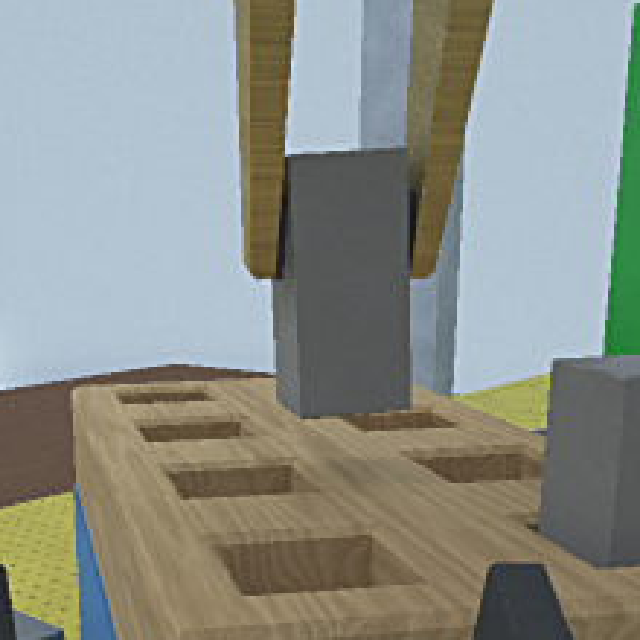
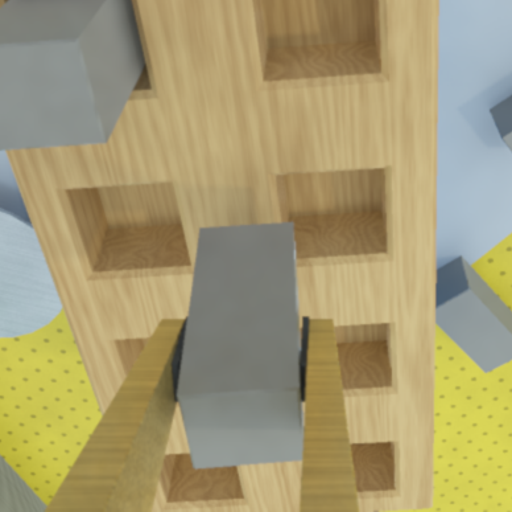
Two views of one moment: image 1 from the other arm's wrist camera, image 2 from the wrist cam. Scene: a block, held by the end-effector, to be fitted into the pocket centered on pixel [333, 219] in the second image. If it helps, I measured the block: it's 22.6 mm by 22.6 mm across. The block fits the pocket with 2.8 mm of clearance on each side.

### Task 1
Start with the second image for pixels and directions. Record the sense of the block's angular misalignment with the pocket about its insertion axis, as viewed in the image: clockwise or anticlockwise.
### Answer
clockwise
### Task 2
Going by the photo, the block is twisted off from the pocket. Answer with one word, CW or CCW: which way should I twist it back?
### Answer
CCW
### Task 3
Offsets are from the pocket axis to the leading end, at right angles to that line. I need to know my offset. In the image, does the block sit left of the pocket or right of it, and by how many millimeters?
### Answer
Left of it, 21 mm
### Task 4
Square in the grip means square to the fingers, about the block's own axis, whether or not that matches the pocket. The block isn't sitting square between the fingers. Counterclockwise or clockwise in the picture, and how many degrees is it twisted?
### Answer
Counterclockwise, 2°
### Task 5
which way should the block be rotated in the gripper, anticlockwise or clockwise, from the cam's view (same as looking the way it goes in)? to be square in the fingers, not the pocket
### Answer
clockwise
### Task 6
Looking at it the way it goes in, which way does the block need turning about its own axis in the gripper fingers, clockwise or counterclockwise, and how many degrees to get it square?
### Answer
2° clockwise
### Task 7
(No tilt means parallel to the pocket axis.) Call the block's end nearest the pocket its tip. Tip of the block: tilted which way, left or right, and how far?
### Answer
3° to the left
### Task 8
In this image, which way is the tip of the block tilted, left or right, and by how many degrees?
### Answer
Left, 3 degrees
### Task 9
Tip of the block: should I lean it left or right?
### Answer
Right.
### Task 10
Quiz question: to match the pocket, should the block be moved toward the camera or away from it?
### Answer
Toward it
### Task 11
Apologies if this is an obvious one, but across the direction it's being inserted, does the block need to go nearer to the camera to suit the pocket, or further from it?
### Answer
nearer
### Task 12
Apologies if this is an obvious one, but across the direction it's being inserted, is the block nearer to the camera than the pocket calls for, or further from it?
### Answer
further
